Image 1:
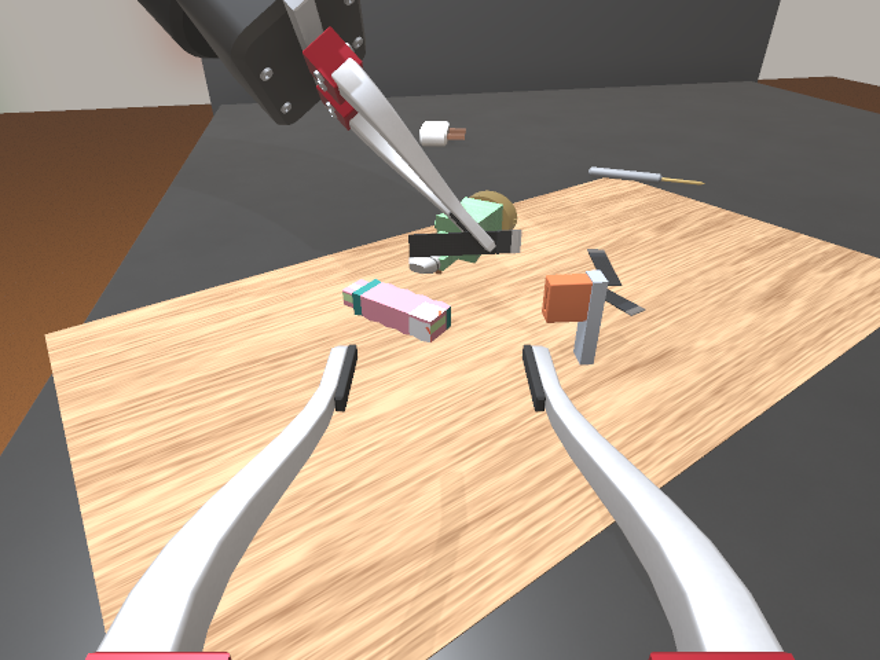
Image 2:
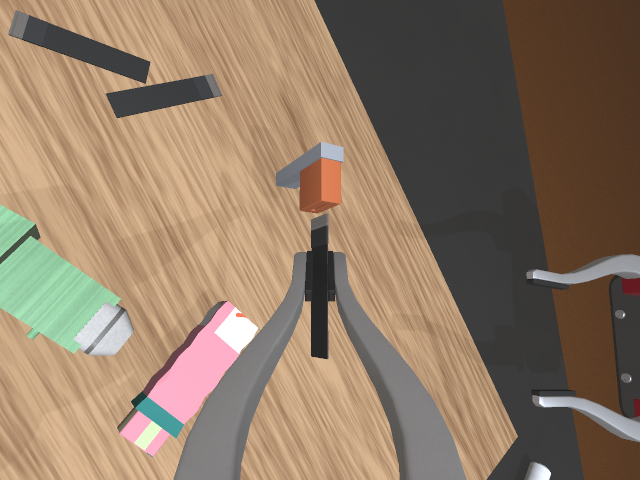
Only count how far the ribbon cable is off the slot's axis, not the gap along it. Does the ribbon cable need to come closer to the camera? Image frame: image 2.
No.

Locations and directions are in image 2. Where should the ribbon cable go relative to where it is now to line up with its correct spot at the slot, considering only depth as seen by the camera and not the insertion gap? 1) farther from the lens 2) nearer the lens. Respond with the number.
1
